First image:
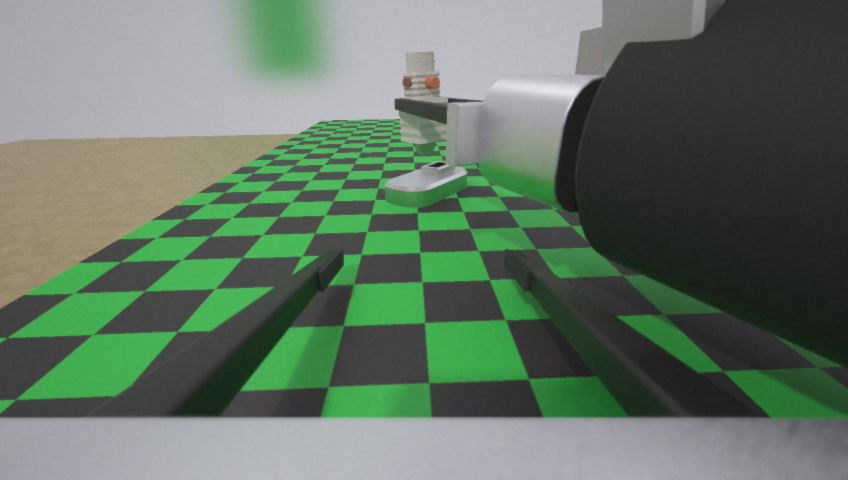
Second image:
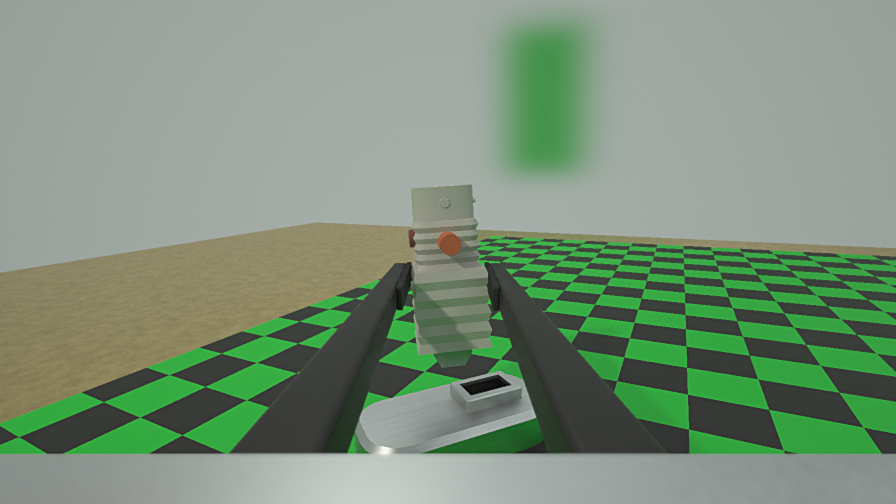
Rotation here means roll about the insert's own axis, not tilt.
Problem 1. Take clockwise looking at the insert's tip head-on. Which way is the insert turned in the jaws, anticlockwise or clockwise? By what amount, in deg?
Clockwise, 7°
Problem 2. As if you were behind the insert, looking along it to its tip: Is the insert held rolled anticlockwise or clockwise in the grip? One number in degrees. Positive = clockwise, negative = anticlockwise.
-7
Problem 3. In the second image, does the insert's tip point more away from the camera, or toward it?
Away
